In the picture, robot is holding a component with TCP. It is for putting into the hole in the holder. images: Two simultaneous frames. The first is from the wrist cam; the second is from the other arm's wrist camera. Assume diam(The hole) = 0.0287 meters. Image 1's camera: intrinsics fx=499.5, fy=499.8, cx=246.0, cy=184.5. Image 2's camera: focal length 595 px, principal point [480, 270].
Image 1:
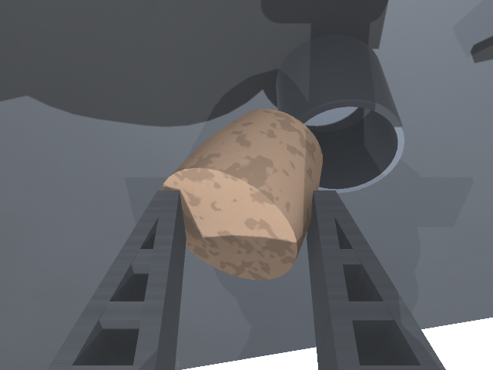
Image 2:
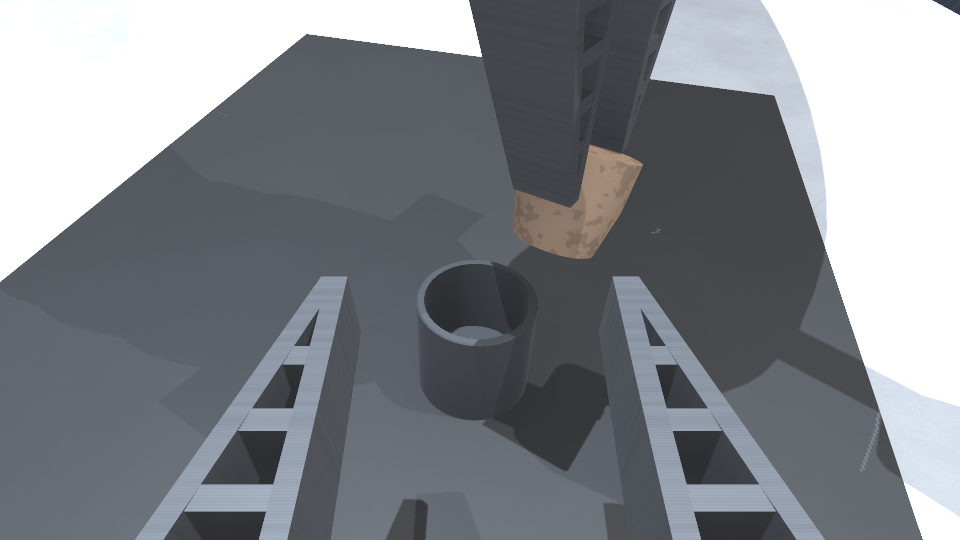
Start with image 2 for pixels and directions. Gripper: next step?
Swing the component's tail end 11° left and 22° toward the camera, pivoting on its leading end. Shift the component 18.4 mm left and 11.9 mm toward the camera. Then slide it straight in.
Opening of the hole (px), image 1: [342, 151]
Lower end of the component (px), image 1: [276, 150]
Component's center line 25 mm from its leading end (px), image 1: [228, 224]
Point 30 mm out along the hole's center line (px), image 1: [361, 239]
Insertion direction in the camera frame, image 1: [0.00, -0.70, 0.71]
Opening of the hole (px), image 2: [477, 298]
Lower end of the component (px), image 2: [552, 241]
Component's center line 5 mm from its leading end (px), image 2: [558, 224]
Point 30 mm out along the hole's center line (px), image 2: [482, 208]
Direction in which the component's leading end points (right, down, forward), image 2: [-0.27, 0.90, 0.34]
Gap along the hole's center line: 12.9 mm
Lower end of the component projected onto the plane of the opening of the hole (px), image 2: [547, 276]
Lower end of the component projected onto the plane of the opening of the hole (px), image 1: [274, 116]
